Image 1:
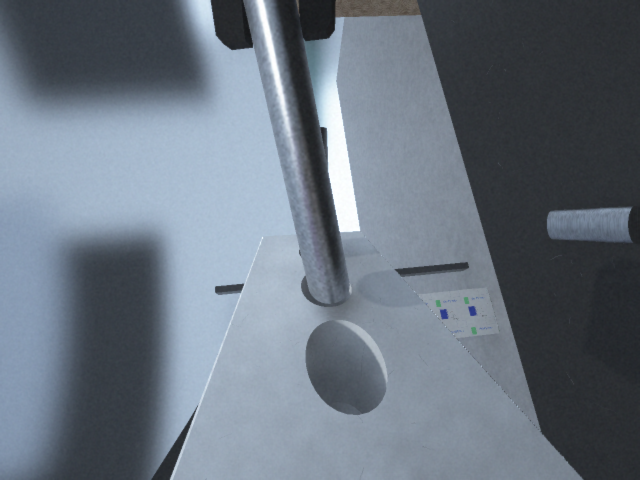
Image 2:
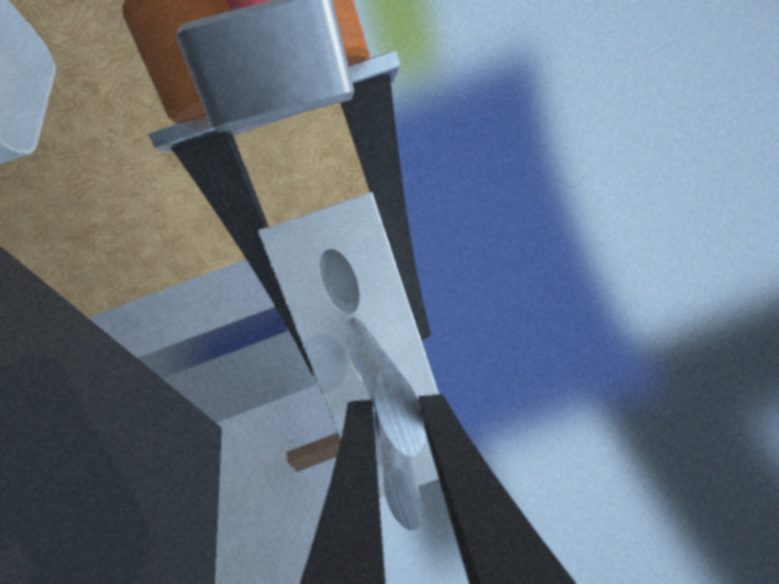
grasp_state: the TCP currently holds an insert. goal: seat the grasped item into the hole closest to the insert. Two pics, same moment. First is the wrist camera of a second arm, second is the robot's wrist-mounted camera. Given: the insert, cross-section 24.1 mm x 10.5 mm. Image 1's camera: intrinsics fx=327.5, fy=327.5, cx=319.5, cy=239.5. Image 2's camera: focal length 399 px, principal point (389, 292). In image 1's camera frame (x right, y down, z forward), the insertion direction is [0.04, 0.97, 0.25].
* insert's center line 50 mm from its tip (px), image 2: (387, 390)
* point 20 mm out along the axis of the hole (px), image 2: (368, 377)
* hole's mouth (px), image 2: (367, 358)

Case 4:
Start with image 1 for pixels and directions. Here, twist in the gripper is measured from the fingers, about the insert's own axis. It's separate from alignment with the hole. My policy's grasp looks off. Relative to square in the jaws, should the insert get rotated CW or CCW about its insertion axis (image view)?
CW
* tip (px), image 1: (328, 282)

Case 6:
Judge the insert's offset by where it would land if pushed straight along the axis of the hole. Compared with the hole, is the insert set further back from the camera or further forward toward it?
Further forward
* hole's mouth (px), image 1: (325, 285)

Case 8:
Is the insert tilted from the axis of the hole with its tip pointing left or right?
right

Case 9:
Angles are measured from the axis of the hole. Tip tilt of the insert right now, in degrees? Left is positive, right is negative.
-9°
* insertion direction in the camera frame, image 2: [-0.07, -0.18, 0.98]
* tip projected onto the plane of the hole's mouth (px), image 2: (361, 342)

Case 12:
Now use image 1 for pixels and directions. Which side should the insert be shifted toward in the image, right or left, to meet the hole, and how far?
Left, 0.7 mm

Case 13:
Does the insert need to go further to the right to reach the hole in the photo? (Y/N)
N

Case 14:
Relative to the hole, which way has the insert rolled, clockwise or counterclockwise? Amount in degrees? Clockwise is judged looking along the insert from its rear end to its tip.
0 degrees
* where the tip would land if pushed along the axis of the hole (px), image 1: (328, 295)
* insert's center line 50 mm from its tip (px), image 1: (284, 71)
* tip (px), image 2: (361, 345)
